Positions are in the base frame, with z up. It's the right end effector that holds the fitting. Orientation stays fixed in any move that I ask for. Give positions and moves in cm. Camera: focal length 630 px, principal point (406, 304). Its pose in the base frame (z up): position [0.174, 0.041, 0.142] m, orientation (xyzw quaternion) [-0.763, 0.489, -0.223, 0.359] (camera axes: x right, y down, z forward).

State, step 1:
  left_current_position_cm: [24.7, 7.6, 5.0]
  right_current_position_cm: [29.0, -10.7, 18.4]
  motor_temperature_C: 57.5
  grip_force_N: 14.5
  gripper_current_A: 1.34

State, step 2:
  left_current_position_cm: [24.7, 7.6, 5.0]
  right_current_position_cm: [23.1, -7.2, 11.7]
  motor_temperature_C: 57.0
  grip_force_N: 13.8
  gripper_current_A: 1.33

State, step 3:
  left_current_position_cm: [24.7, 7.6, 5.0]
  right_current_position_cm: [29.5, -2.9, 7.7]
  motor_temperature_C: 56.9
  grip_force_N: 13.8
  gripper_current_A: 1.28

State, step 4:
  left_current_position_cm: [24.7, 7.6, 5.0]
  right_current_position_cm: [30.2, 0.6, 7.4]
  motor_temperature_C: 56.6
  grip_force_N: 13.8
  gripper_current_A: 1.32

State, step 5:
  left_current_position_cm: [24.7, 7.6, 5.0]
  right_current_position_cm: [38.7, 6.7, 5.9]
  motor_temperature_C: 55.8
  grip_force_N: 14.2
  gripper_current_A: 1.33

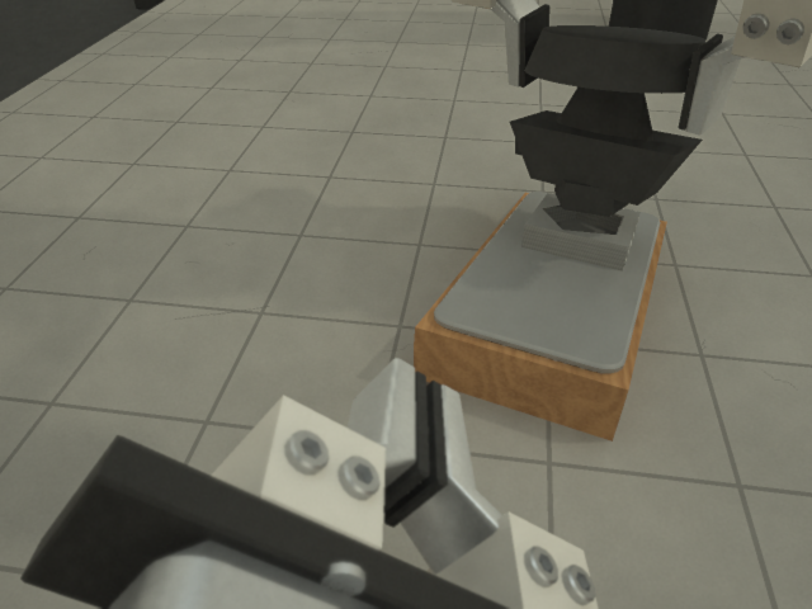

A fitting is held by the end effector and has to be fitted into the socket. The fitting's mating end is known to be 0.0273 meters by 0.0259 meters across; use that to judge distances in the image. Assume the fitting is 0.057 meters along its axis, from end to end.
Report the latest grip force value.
14.2 N
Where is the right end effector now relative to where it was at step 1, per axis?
[9.7, 17.4, -12.5]
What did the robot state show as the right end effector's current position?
[38.7, 6.7, 5.9]
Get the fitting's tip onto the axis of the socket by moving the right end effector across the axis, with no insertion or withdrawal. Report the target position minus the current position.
[-0.3, 0.0, 0.1]
